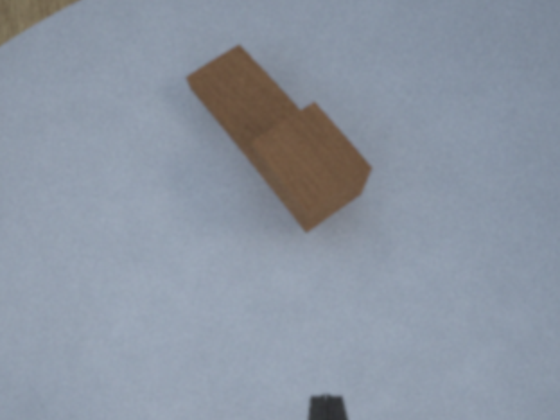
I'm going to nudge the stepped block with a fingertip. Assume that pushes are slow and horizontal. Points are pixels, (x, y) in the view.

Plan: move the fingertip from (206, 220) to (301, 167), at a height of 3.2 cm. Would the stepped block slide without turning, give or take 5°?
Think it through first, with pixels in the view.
In the view, it goes mostly right.
The center of mass is at (284, 142). Projected to the push's height, it's at (284, 130).
The push's line passes below the center of mass.
Pushing right, below the center of mass, turns it counterclockwise.
Answer: No.
